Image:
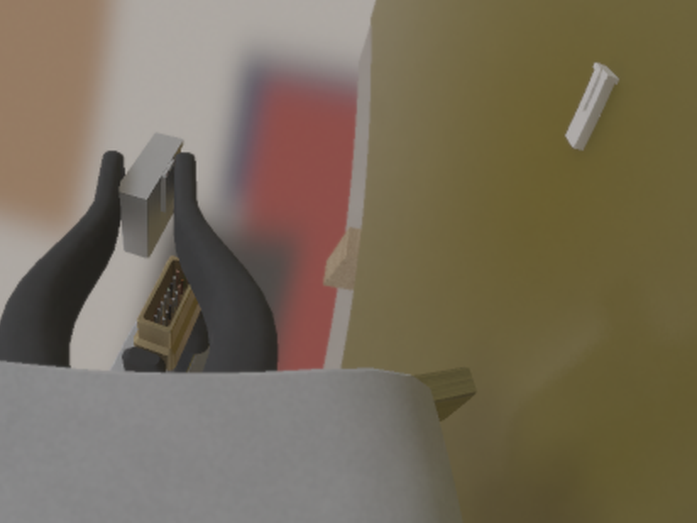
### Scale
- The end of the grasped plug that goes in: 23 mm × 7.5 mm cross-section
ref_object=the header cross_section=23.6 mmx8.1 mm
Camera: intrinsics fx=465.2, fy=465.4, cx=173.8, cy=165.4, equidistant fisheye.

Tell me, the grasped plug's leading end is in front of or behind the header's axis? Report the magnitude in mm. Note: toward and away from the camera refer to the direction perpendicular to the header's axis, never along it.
Behind, 8.9 mm
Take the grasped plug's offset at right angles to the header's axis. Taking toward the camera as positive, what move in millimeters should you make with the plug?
8.9 mm
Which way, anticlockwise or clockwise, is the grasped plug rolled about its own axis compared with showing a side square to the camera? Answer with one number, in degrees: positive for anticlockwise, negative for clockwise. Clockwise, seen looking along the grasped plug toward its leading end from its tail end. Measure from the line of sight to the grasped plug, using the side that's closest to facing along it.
-23
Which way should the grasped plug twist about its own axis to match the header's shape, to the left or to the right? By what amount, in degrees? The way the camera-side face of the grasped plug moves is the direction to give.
Left, 1°
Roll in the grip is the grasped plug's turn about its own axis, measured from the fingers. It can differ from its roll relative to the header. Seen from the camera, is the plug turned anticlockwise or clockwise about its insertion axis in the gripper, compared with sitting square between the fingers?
Clockwise
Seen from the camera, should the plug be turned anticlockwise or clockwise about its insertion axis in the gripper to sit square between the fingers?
Anticlockwise
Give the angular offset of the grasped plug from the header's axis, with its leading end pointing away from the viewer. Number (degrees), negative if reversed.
0
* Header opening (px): (171, 291)
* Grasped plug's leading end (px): (152, 225)
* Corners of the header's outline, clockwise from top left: (172, 258), (197, 266), (168, 327), (142, 318)
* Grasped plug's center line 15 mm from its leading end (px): (151, 185)
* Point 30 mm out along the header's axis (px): (172, 221)
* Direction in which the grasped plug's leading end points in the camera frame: [-0.02, 0.77, 0.64]
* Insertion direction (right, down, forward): [-0.02, 0.77, 0.64]
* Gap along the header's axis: 18.9 mm
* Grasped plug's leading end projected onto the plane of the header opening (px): (153, 267)
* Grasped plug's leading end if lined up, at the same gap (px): (172, 250)
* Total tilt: 0°
